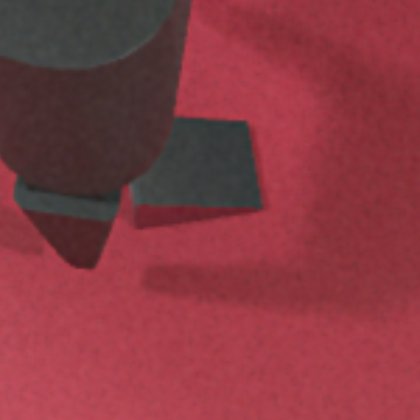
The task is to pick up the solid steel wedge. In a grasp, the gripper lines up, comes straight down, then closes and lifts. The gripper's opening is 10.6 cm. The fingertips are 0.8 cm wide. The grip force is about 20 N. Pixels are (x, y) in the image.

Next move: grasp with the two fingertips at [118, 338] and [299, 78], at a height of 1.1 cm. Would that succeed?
No
